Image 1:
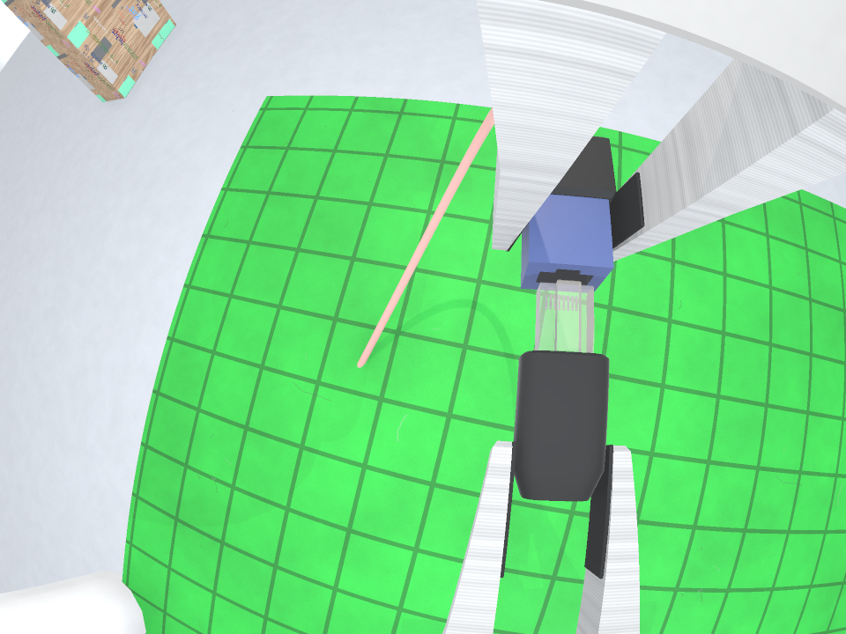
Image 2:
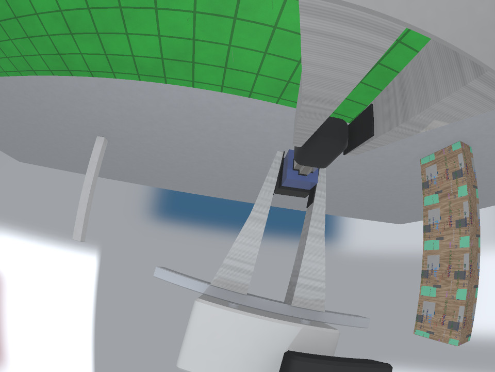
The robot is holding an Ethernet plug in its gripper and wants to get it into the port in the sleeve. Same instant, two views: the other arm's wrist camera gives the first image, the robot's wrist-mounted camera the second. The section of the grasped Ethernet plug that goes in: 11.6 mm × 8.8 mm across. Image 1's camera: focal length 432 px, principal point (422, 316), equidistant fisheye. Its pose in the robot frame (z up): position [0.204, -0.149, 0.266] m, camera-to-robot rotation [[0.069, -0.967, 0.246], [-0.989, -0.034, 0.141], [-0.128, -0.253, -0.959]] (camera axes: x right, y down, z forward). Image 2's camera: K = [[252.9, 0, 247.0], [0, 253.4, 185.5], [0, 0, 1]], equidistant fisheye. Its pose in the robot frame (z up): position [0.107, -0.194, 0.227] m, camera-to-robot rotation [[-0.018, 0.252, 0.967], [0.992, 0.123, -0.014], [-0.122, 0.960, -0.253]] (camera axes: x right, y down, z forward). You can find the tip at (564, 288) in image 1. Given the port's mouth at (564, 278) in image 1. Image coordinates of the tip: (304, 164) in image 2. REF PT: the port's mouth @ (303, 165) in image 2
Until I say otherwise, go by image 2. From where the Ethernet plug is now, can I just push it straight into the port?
Yes. It's lined up and straight, so guide it straight in.
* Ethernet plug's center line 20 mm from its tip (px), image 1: (562, 380)
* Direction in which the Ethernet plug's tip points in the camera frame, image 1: [0.09, -0.97, 0.24]
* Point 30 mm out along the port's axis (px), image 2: (319, 144)
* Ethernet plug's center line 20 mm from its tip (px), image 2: (314, 150)
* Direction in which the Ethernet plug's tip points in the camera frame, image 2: [-0.04, 0.25, 0.97]
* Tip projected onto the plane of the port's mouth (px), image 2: (303, 166)
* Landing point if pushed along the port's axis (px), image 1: (564, 278)
